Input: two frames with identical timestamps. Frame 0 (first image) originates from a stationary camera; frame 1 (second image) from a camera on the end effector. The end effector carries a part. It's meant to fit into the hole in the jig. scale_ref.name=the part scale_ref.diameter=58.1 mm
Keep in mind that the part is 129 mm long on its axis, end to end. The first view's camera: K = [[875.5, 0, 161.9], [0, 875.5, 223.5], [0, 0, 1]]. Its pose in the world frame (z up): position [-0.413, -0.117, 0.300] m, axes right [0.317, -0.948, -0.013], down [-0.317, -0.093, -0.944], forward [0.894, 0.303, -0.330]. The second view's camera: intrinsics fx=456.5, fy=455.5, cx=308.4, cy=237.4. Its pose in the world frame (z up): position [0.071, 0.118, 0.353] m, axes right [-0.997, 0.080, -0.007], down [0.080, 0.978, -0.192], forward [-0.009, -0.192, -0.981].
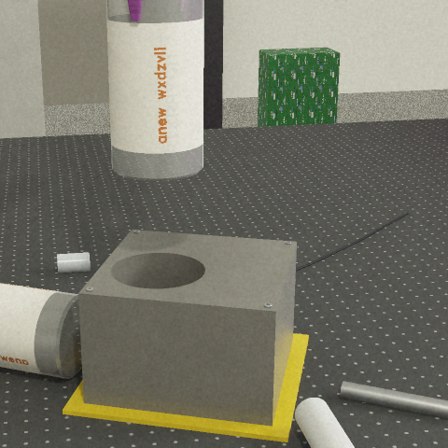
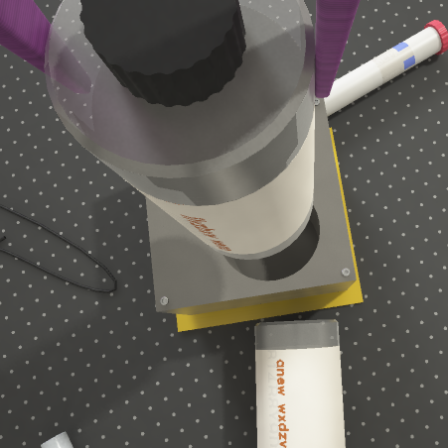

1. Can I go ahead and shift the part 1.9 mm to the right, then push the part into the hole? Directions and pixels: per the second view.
Yes. It's already straight, so go ahead.
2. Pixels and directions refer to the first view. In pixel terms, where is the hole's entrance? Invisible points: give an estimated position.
(157, 269)
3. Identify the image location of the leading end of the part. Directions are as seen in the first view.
(157, 168)
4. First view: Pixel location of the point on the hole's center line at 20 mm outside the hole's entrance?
(157, 241)
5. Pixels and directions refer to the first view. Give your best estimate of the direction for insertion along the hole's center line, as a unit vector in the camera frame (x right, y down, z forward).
[0.01, 0.94, 0.33]
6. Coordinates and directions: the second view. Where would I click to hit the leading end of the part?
(250, 198)
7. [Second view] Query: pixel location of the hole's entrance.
(268, 229)
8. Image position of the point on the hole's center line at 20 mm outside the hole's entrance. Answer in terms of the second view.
(265, 222)
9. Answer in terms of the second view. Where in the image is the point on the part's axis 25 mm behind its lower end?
(242, 181)
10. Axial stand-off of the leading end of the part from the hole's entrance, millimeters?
68.6 mm
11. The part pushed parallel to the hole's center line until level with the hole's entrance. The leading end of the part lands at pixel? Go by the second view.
(265, 229)
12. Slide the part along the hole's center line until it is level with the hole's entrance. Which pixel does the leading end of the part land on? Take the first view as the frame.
(159, 268)
